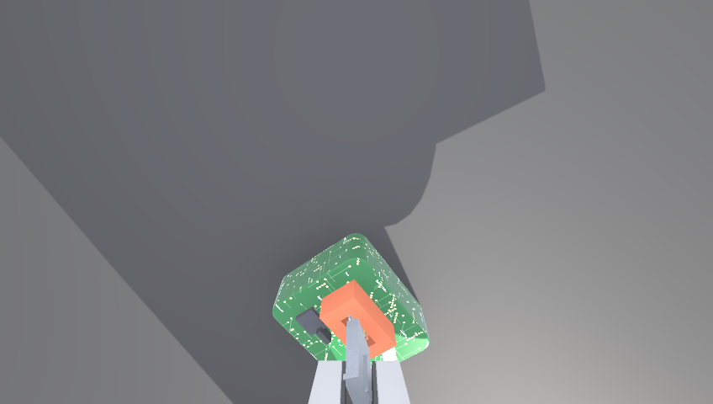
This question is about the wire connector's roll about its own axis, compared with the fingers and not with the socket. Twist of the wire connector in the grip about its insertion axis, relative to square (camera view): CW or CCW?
CCW

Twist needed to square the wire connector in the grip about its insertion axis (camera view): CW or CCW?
CW

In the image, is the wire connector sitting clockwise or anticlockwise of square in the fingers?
anticlockwise

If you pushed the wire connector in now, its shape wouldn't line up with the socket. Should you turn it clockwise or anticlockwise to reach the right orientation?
Turn it anticlockwise.

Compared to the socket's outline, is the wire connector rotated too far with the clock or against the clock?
with

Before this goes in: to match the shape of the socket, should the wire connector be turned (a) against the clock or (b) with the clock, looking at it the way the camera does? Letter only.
a
